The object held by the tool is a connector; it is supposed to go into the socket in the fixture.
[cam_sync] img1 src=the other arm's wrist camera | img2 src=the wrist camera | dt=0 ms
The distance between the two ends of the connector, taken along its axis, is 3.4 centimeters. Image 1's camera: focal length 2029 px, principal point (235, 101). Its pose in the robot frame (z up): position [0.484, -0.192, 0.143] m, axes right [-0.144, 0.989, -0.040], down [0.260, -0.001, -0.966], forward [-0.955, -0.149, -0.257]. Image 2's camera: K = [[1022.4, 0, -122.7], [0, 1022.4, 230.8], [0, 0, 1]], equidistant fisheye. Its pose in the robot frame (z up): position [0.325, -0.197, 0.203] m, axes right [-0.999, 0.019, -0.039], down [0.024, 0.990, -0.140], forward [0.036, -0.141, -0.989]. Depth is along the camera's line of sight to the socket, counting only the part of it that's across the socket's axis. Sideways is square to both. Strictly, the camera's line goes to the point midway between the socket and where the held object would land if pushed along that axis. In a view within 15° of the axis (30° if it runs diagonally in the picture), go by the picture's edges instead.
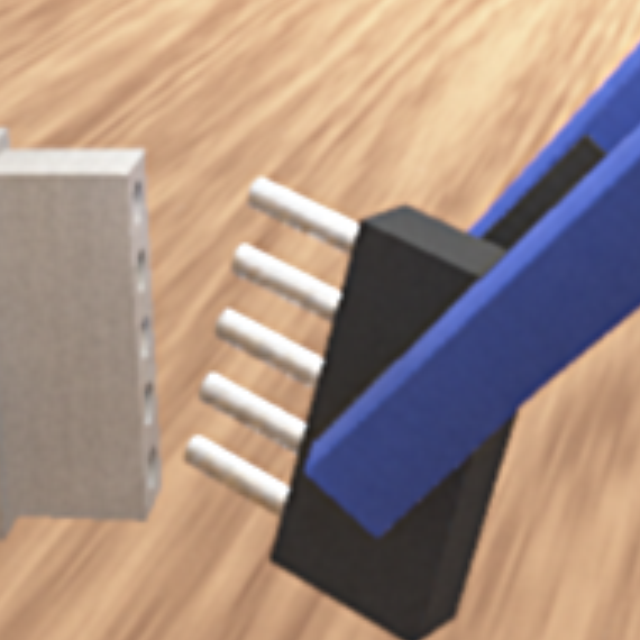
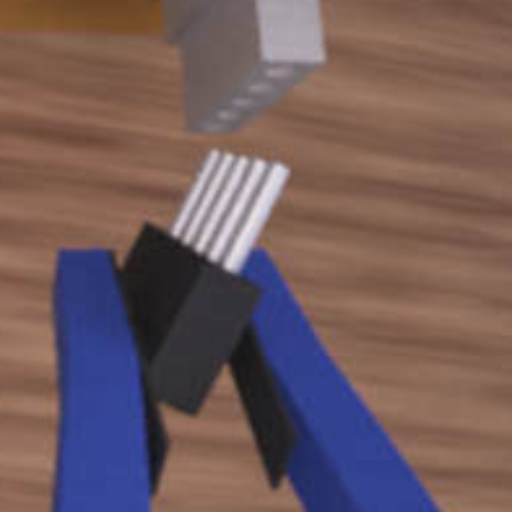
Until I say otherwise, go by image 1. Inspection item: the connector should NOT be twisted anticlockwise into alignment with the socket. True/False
False
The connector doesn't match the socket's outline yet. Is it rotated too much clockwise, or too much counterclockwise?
It's rotated too much clockwise.
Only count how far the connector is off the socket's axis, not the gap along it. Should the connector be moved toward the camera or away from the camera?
away from the camera
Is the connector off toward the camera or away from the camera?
toward the camera
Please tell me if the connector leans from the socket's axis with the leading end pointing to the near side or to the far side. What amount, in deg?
21° to the far side
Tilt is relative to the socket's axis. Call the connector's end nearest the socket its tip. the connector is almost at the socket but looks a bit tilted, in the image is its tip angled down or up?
its tip is angled up.
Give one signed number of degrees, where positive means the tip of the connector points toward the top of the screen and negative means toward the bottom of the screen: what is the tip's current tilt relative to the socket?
23
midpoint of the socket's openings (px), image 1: (145, 336)
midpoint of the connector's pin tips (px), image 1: (223, 324)
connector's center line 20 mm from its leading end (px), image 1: (371, 403)
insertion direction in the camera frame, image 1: [-0.99, 0.00, 0.17]
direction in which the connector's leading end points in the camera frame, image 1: [-0.78, -0.36, 0.51]
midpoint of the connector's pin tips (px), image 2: (244, 158)
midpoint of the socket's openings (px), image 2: (247, 101)
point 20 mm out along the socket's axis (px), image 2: (256, 232)
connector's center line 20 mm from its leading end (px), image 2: (183, 279)
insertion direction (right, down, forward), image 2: [0.00, -0.99, 0.14]
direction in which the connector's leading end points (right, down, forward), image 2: [0.44, -0.89, -0.14]
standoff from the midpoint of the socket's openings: 9 mm
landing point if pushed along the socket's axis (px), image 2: (239, 96)
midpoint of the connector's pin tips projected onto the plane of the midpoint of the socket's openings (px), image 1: (140, 322)
